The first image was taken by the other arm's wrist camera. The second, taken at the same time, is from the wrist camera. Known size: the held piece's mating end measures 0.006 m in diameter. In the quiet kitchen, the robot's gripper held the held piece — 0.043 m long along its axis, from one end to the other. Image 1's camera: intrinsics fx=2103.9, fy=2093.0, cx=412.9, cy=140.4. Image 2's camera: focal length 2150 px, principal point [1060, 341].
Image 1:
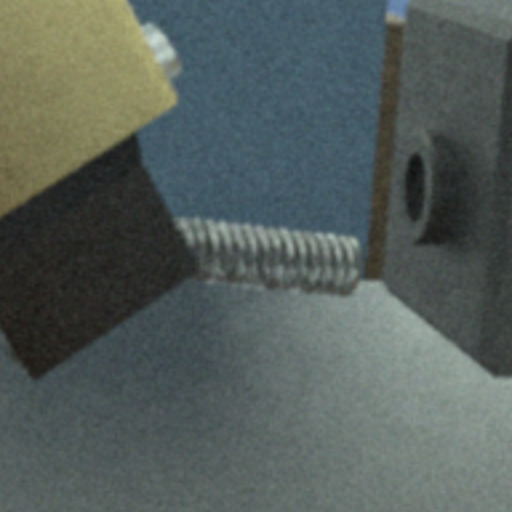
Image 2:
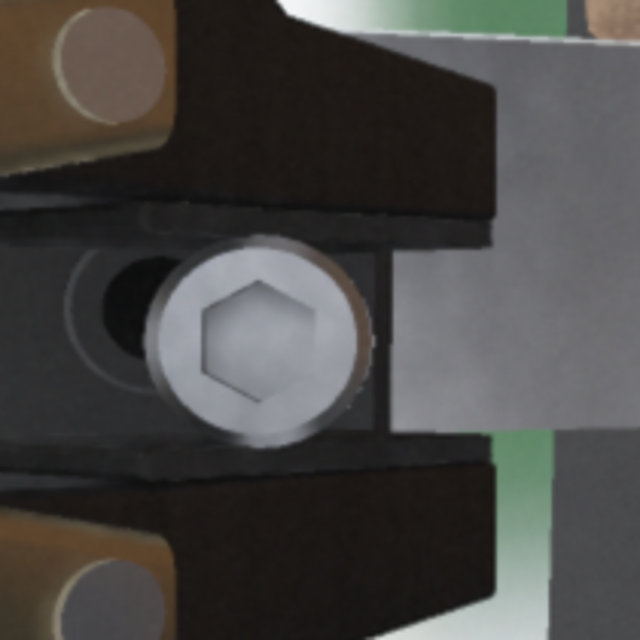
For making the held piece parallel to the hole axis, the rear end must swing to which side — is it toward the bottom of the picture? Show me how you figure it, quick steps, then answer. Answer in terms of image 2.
Tip at [305, 341]
30 mm back along its center line: [276, 341]
If it were straight, that would be at [350, 435]
The difference has a component of 96.6 px toward the top of the picture
At about 19.83 px/mm, that's 96.6 / 19.83 = 4.9 mm
Its rear end leans asin(4.9 / 30) = 9° that way, so its tip points toward the bottom of the picture
Answer: yes

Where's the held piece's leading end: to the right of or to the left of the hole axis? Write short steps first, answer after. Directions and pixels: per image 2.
Tip at [305, 341], hole at [160, 309]
Gap along the axis ≈ 5.4 mm
Pushed straight in, it lands at [298, 328]
Its miss has a component of 137.1 px to the right
Scale that way ≈ 16.72 px/mm
Offset = 137.1 / 16.72 = 8.2 mm
Answer: right

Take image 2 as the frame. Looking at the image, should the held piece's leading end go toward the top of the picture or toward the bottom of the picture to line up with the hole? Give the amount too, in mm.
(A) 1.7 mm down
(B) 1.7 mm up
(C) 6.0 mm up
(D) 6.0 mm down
B
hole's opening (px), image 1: [414, 187]
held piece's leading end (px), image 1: [349, 267]
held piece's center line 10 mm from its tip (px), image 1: [255, 257]
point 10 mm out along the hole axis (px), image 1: [314, 184]
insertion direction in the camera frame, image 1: [0.95, 0.04, 0.31]
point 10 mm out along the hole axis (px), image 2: [162, 333]
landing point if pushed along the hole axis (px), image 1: [403, 268]

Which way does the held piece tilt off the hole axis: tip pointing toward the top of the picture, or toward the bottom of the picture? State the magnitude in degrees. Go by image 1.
down, 5°

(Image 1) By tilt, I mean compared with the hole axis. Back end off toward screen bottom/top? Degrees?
Toward screen top, 5°
